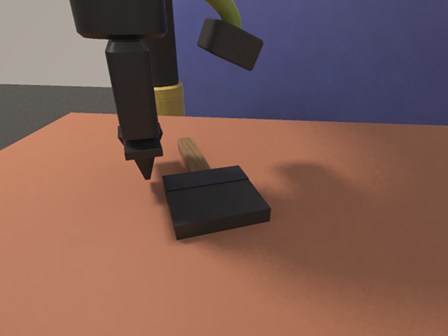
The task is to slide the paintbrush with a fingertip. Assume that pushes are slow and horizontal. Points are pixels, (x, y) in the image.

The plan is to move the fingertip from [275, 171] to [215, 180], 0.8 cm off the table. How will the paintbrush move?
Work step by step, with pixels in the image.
In the image, it goes mostly left.
The center of mass is at [205, 183].
The push's line passes through the center of mass.
Pushing left, through the center of mass, slides it with almost no turn.
Answer: It slides along with almost no turn.
